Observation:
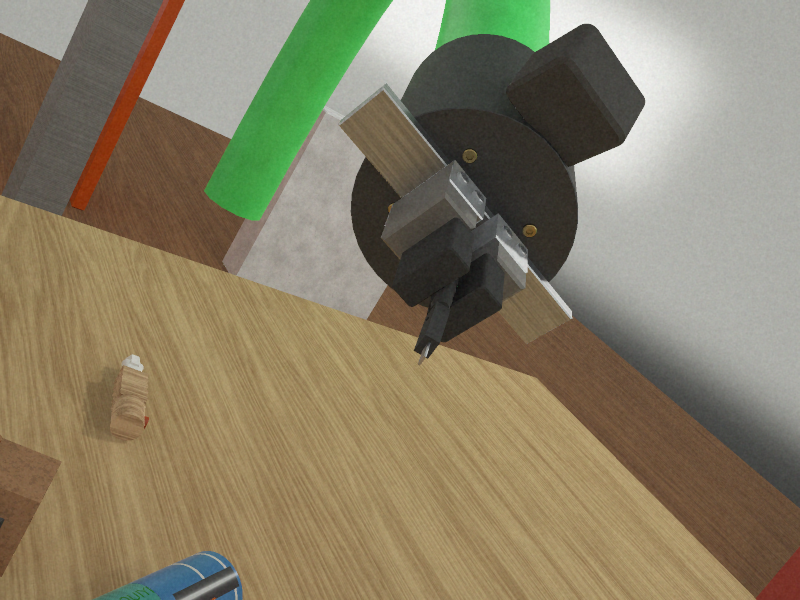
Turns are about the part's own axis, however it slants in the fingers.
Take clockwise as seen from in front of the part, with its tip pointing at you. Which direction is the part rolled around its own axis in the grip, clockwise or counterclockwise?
Counterclockwise
